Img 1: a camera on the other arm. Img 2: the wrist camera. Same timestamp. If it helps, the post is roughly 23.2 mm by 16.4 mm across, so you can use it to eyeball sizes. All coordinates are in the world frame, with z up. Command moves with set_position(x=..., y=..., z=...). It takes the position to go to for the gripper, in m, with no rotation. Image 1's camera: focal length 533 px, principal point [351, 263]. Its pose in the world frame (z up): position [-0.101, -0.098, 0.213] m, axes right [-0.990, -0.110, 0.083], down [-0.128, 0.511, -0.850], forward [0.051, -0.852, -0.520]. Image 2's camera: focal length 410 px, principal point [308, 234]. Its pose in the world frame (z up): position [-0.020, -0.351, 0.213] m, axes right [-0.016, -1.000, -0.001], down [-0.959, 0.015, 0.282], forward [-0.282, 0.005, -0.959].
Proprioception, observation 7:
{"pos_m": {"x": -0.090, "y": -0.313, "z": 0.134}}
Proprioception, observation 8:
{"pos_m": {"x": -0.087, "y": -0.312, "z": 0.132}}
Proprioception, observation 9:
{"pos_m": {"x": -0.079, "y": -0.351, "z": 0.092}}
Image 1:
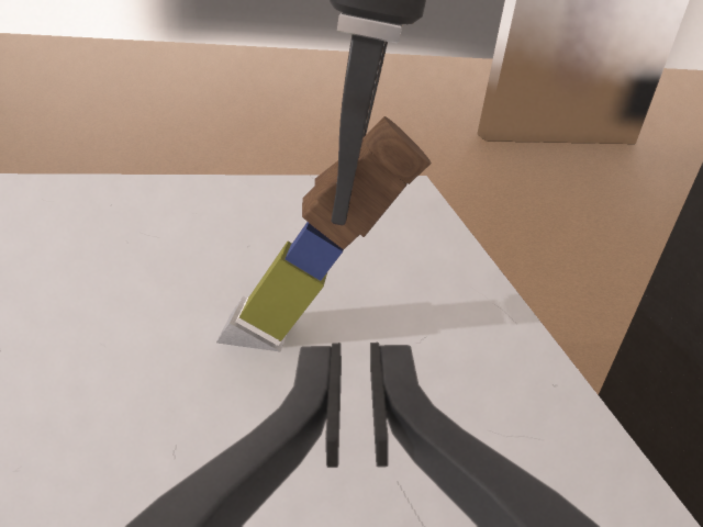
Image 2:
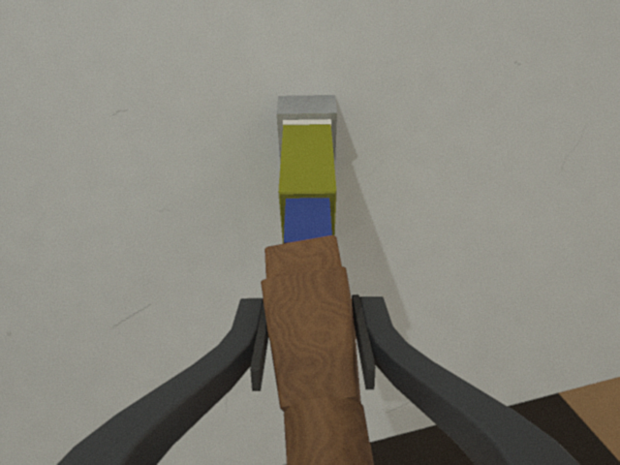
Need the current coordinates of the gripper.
{"x": -0.079, "y": -0.351, "z": 0.092}

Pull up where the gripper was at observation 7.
{"x": -0.090, "y": -0.313, "z": 0.134}

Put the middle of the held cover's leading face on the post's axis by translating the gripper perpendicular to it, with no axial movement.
set_position(x=-0.083, y=-0.351, z=0.090)
